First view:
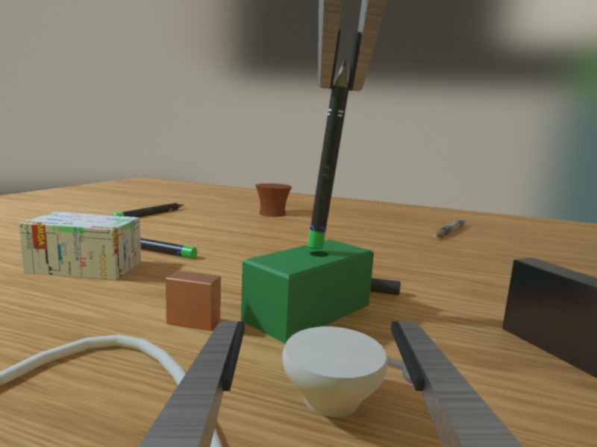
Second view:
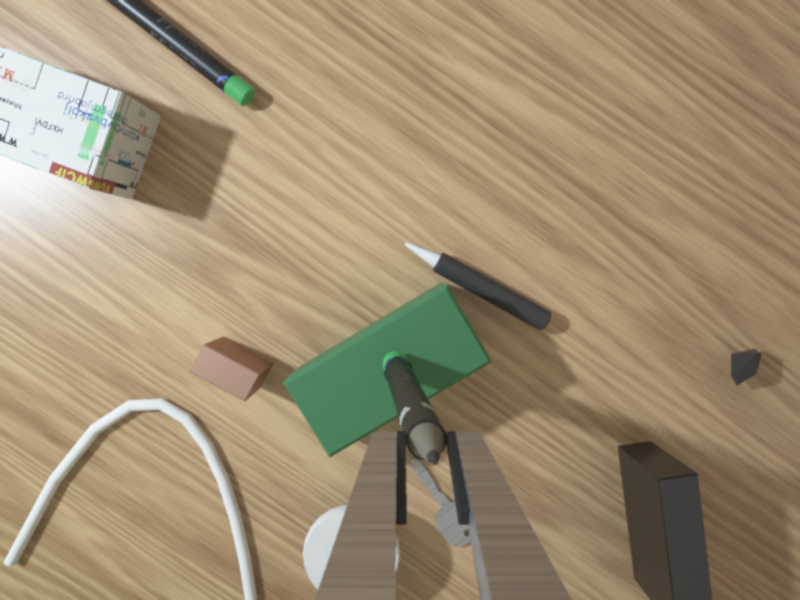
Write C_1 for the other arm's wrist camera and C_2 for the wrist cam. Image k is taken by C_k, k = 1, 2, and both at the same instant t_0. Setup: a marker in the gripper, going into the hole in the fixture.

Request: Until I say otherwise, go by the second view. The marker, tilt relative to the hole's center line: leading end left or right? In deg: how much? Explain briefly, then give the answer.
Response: Leading end at (394, 363)
50 mm back along its center line: (405, 387)
If it were straight, that would be at (393, 384)
The difference has a component of 11.2 px right
At about 2.55 px/mm, that's 11.2 / 2.55 = 4.4 mm
Its rear end leans asin(4.4 / 50) = 5° that way, so its leading end points left
=> left, 5 degrees
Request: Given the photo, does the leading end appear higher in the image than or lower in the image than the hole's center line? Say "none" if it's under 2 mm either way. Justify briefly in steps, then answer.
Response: Leading end at (394, 363), hole at (398, 372)
Gap along the axis ≈ 3.7 mm
Pushed straight in, it lands at (395, 361)
Its miss has a component of 10.3 px toward the top of the picture
Scale that way ≈ 2.04 px/mm
Offset = 10.3 / 2.04 = 5.0 mm
=> higher
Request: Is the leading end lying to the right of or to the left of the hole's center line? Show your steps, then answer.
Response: Leading end at (394, 363), hole at (398, 372)
Gap along the axis ≈ 3.7 mm
Pushed straight in, it lands at (395, 361)
Its miss has a component of 3.6 px left
Scale that way ≈ 2.06 px/mm
Offset = 3.6 / 2.06 = 1.7 mm
=> left
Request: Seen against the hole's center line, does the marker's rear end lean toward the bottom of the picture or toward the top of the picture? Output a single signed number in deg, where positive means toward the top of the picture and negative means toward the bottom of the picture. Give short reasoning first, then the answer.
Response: Leading end at (394, 363)
50 mm back along its center line: (405, 387)
If it were straight, that would be at (393, 384)
The difference has a component of 3.1 px toward the bottom of the picture
At about 2.52 px/mm, that's 3.1 / 2.52 = 1.2 mm
Its rear end leans asin(1.2 / 50) = 1° that way, so its leading end points toward the top of the picture
=> -1
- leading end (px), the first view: (315, 247)
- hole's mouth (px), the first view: (319, 254)
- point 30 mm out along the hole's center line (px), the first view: (321, 213)
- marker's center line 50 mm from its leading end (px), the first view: (325, 179)
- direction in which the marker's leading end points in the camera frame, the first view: [-0.14, 0.97, 0.21]
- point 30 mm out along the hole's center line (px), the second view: (398, 384)
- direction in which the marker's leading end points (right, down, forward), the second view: [-0.09, -0.08, 0.99]
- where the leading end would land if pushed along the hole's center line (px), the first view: (314, 252)
